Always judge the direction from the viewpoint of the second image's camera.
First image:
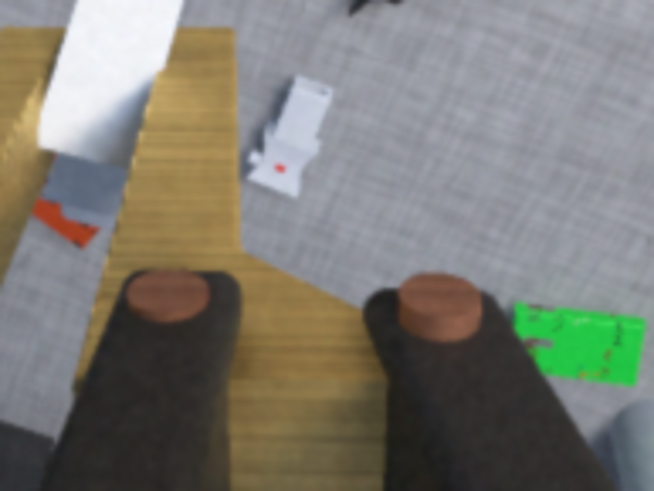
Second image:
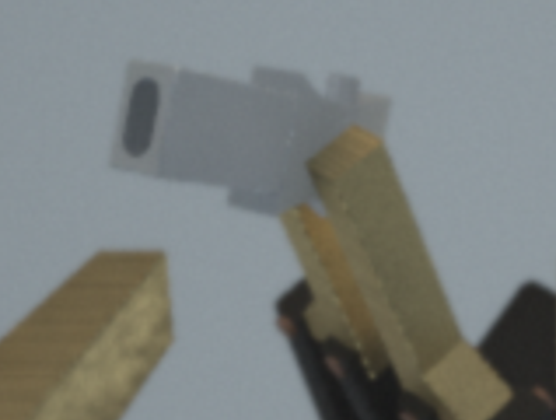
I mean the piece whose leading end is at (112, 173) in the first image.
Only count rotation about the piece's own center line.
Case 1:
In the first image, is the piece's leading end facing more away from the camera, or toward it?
away

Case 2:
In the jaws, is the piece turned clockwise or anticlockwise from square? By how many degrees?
anticlockwise, 12.6 deg
